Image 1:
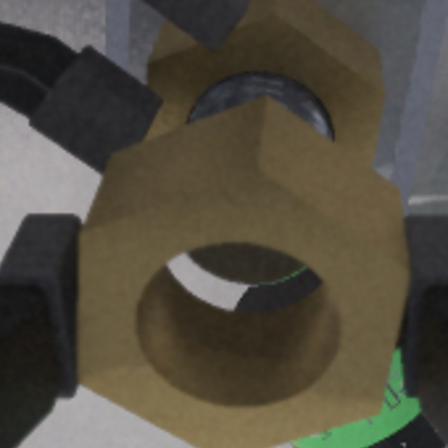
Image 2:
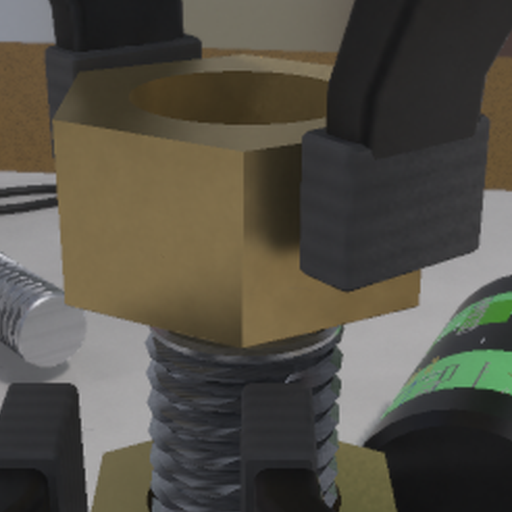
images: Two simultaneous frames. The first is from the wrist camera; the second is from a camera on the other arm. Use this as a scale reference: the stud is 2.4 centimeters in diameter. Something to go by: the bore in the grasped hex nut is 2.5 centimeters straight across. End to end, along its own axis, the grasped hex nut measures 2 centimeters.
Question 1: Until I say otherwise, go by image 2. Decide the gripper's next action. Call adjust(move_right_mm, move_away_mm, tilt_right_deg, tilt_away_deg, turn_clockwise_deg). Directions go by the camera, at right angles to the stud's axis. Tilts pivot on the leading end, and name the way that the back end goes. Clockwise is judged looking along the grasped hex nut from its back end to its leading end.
adjust(0.3, -0.1, 0, 0, 0)
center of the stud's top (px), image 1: (250, 221)
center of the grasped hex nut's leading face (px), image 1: (249, 239)
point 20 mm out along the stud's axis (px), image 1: (240, 303)
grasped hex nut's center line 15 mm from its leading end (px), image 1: (242, 303)
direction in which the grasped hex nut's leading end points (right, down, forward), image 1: [-0.02, -0.51, 0.86]
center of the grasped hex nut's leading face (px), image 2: (242, 270)
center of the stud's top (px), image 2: (244, 310)
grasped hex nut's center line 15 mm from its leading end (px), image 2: (243, 144)
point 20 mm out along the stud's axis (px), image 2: (245, 144)
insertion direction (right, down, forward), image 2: [-0.02, 0.90, 0.45]
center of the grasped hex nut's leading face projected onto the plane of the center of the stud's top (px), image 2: (242, 309)
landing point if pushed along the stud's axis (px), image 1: (252, 221)
